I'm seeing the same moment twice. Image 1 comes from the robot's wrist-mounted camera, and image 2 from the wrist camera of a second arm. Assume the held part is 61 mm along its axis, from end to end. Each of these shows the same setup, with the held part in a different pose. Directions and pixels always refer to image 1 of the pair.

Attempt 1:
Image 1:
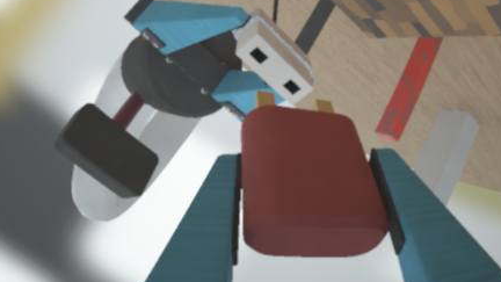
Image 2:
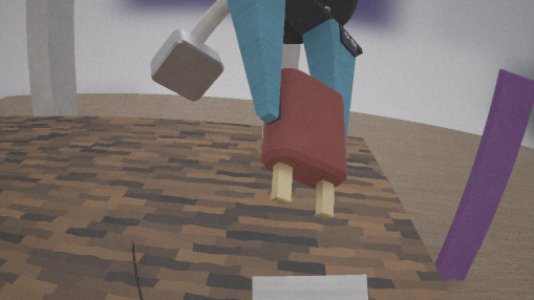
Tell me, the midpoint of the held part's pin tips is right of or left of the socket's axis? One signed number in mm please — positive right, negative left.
6

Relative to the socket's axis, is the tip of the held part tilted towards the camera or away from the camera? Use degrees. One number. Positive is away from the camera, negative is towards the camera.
-3.4

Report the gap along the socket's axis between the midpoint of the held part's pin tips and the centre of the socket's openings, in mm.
28 mm

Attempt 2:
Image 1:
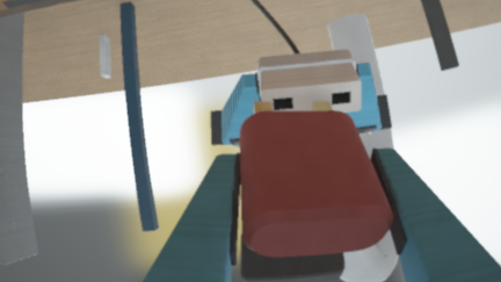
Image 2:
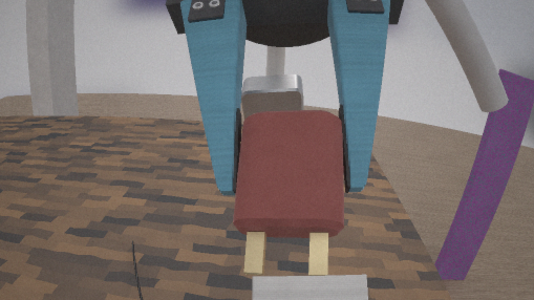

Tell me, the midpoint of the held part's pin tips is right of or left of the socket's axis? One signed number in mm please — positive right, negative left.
-8

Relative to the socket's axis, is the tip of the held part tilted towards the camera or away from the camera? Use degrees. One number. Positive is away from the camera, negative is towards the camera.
-3.6

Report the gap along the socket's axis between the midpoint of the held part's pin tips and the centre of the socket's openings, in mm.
1 mm

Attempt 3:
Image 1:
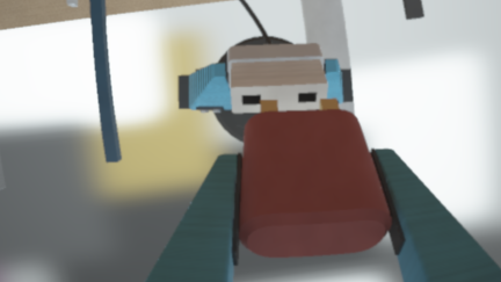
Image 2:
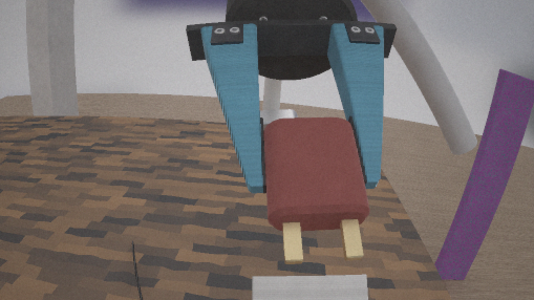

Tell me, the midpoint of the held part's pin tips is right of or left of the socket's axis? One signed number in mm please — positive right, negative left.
7

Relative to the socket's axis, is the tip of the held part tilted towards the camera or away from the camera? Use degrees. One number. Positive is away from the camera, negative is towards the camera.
6.1

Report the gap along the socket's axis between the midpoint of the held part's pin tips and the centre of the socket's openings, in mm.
7 mm

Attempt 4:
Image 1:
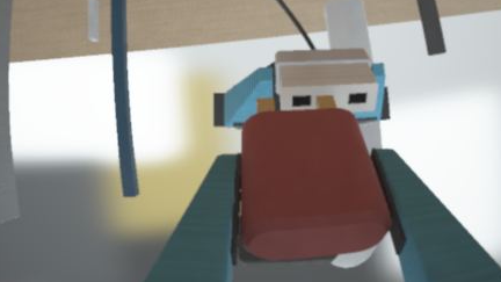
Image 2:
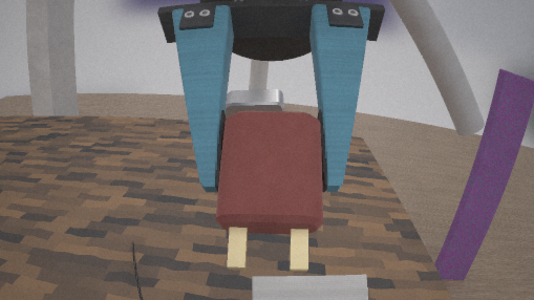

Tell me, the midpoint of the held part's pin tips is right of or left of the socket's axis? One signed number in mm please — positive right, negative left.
-13

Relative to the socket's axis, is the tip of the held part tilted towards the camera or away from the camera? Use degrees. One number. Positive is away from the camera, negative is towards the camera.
-3.0

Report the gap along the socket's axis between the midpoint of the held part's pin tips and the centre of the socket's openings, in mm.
4 mm

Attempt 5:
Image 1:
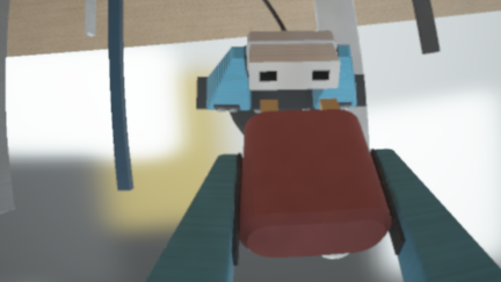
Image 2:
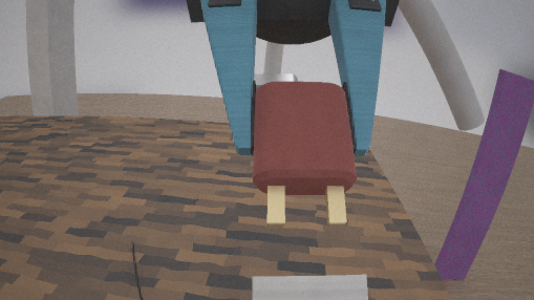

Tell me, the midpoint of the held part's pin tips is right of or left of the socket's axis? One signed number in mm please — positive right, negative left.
0

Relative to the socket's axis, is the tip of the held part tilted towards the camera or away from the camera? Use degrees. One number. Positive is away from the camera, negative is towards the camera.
0.0

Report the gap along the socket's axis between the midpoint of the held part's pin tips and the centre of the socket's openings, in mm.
19 mm

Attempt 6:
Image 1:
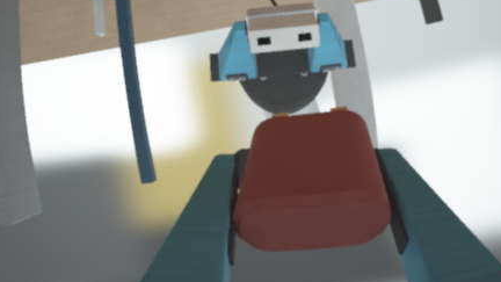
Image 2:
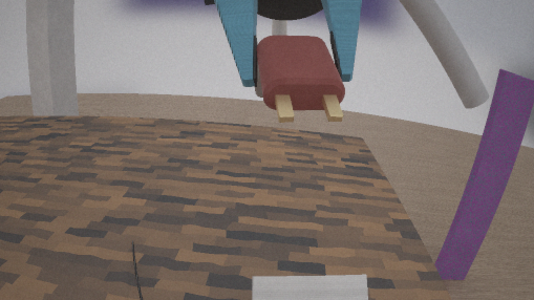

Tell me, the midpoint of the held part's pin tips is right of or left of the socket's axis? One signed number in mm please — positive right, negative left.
5

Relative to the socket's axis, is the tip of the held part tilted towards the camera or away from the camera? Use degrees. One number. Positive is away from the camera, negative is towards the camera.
12.5

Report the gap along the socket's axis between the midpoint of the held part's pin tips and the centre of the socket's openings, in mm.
69 mm
